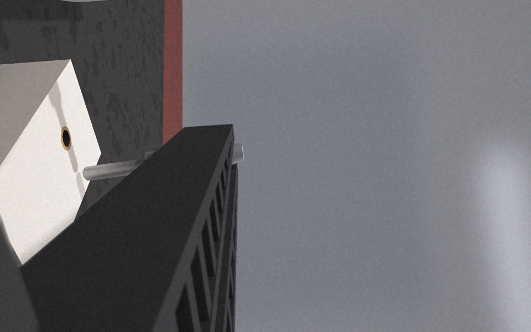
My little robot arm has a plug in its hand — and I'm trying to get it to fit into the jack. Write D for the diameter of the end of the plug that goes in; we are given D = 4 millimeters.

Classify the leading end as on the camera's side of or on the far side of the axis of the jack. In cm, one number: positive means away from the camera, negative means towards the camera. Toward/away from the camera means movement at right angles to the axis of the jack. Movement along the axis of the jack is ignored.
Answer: 0.58

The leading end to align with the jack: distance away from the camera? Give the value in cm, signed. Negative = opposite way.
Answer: -0.58

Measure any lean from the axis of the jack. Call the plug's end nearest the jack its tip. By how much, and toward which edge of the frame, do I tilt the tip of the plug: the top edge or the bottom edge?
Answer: 4° toward the top edge

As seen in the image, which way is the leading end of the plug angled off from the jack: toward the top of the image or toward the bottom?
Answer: bottom

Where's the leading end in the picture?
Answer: [84, 174]

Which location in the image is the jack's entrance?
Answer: [66, 138]

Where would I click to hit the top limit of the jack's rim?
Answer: [65, 129]

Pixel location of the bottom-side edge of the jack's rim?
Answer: [66, 147]

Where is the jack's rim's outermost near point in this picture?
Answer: [62, 138]

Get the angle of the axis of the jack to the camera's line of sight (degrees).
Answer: 68°

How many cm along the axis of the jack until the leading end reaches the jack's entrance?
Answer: 0.19 cm

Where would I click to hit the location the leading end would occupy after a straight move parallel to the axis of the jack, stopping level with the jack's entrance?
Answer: [77, 174]

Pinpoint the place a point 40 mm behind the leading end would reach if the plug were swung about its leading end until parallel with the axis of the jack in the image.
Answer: [226, 163]
